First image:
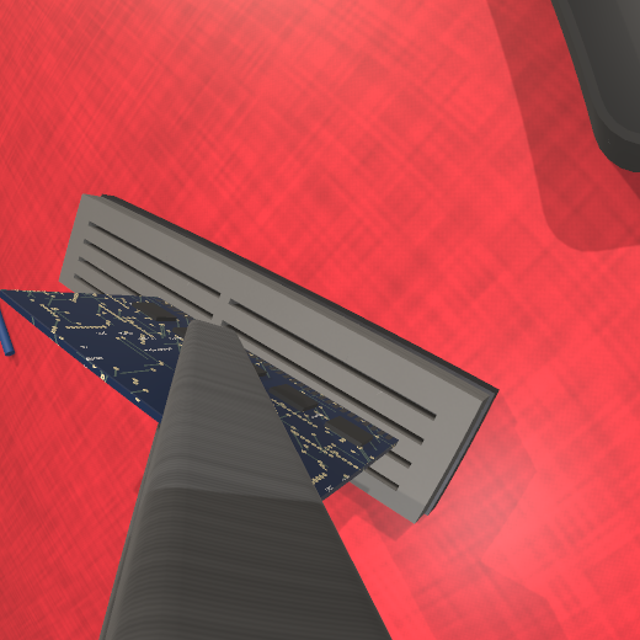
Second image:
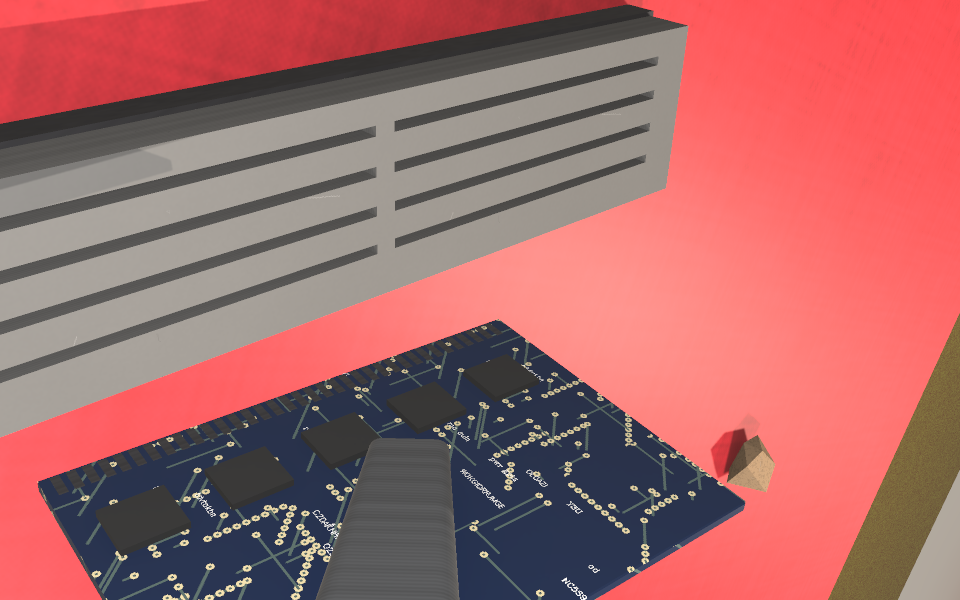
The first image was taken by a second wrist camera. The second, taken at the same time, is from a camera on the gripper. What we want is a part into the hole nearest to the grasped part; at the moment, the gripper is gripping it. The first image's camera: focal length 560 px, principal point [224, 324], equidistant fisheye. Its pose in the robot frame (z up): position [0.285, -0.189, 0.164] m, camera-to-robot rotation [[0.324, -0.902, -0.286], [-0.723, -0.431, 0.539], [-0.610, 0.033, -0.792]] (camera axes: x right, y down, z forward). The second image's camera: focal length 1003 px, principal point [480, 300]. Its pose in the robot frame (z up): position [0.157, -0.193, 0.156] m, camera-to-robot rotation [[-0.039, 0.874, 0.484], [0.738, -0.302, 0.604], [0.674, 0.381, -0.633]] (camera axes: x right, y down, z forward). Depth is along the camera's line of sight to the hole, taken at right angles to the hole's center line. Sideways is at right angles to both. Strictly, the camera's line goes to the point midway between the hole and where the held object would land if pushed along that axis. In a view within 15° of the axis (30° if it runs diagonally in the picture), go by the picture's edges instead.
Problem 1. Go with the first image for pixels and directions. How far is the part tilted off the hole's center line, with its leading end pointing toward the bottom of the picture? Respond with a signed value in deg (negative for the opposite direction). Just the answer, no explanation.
1
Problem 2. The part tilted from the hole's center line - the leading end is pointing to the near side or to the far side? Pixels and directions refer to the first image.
Far side
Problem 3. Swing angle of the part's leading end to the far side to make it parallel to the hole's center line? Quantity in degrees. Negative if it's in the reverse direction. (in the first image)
-5
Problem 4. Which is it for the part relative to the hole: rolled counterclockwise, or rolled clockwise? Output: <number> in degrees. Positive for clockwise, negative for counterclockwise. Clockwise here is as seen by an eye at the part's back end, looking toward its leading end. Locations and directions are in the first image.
1
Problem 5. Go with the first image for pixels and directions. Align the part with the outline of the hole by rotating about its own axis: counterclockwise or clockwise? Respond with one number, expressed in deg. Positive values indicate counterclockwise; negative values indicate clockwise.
1
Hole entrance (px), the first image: [323, 354]
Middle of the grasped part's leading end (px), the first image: [265, 364]
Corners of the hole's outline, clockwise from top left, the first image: [233, 299], [433, 412], [429, 419], [230, 305]
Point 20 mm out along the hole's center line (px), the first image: [288, 360]
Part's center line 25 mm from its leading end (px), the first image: [207, 372]
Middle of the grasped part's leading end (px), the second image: [300, 392]
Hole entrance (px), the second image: [196, 310]
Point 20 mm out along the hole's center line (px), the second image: [260, 361]
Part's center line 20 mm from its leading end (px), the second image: [376, 468]
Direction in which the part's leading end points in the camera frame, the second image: [-0.62, -0.45, 0.64]
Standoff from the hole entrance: 30.9 mm
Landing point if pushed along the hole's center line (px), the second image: [196, 310]
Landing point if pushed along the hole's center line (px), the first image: [323, 354]
